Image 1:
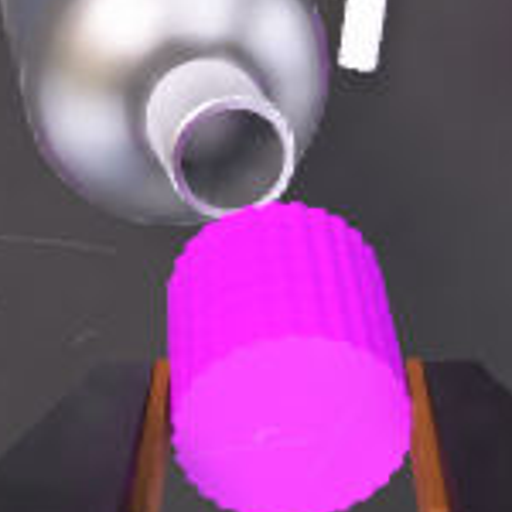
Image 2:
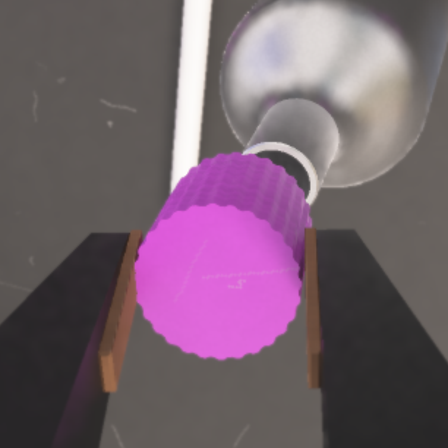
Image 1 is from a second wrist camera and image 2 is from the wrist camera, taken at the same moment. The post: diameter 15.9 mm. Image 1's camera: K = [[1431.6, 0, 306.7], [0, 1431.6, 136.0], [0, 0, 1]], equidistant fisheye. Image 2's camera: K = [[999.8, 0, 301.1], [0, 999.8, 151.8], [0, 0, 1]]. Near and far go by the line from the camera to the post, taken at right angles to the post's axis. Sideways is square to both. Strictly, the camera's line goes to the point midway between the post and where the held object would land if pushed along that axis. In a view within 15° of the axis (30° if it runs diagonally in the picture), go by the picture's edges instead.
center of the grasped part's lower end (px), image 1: [275, 293]
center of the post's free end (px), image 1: [233, 159]
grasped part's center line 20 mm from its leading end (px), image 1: [290, 410]
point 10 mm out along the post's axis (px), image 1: [250, 185]
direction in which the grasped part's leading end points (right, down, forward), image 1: [-0.09, -0.47, 0.88]
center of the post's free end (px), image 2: [275, 181]
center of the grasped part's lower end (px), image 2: [239, 221]
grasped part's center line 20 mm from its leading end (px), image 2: [220, 273]
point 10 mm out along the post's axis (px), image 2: [261, 208]
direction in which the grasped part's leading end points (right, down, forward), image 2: [0.07, -0.29, 0.95]
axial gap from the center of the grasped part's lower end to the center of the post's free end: 25.6 mm
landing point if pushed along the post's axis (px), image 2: [279, 148]
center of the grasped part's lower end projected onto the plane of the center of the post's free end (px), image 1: [227, 213]
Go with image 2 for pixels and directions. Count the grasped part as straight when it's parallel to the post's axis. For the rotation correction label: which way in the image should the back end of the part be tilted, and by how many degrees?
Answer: Left, 3°
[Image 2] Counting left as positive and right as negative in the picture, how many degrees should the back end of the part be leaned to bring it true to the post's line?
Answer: 3°
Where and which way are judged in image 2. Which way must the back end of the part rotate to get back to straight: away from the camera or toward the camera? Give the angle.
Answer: Away from the camera, 14°
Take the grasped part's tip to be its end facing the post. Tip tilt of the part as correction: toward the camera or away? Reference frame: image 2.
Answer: As correction, the tip should be tilted 14° toward the camera.
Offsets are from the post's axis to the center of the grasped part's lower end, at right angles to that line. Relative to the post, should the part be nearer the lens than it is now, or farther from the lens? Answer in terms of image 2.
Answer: Farther
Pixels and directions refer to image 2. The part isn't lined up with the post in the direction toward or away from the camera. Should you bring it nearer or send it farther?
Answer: Farther
